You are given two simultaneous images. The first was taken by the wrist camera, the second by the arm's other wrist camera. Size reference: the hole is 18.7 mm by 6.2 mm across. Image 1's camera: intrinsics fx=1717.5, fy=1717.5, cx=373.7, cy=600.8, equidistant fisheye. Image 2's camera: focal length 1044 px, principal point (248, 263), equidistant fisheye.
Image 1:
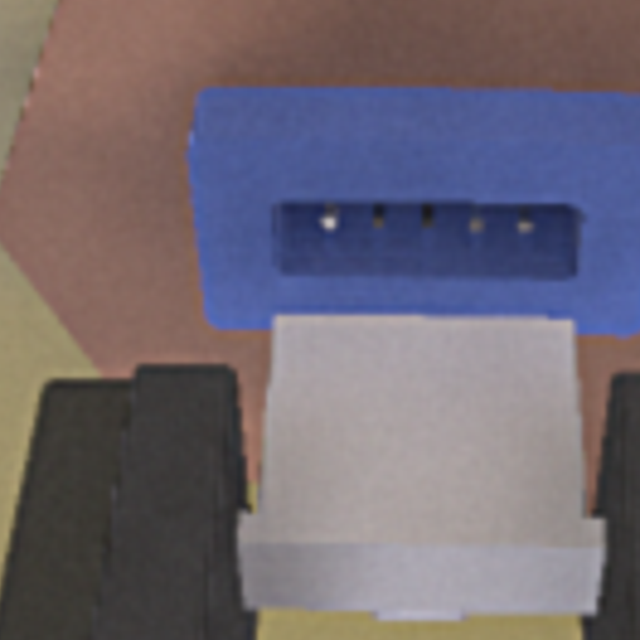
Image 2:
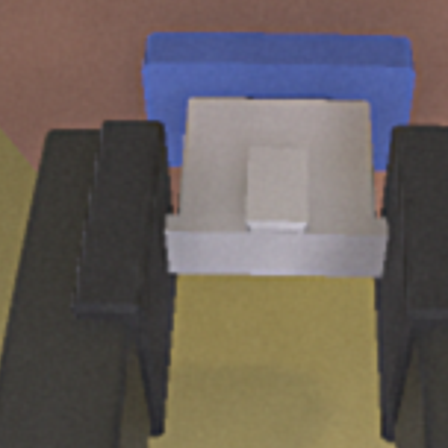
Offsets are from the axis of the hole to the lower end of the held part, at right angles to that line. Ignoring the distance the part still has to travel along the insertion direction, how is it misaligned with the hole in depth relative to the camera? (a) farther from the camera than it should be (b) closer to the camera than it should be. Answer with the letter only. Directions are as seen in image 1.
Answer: a
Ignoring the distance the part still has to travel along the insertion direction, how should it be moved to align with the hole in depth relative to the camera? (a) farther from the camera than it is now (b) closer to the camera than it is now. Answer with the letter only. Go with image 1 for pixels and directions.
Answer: b
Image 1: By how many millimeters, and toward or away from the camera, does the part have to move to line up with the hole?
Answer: 4.6 mm toward the camera.
